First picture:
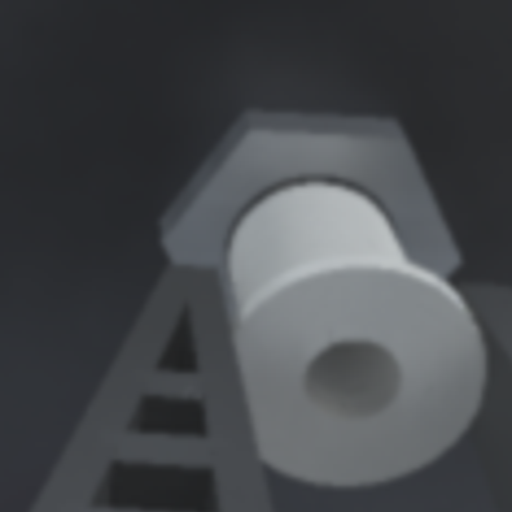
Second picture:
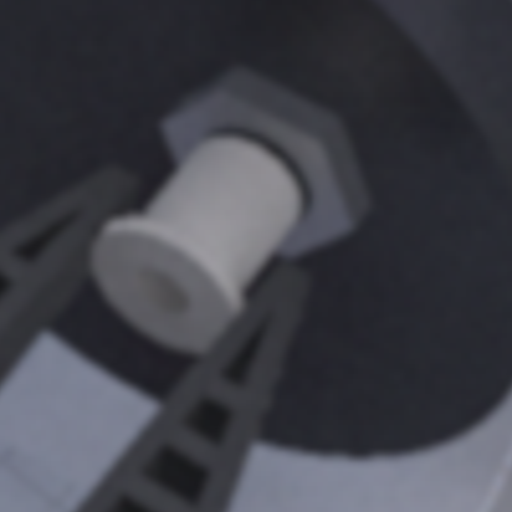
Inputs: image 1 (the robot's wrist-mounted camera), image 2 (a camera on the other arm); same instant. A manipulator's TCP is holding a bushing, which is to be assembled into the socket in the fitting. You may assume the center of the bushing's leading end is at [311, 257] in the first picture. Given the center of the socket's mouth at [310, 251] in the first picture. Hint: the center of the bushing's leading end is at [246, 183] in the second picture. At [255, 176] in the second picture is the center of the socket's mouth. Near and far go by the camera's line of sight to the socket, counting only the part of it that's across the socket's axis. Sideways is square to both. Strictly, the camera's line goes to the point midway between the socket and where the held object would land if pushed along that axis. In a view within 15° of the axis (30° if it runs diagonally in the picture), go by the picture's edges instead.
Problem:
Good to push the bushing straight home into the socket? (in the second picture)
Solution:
Yes. It's lined up and straight, so slide it straight in.
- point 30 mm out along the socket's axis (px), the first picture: [366, 430]
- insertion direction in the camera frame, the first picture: [0.07, -0.39, 0.92]
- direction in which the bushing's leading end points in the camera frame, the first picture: [0.06, -0.40, 0.92]
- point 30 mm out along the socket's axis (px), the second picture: [135, 327]
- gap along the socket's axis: 1.9 mm
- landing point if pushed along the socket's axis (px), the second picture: [254, 174]
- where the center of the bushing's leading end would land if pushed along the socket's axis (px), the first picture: [308, 248]
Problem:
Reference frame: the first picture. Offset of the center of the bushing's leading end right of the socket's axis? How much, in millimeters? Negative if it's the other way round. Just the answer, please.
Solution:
-0.1
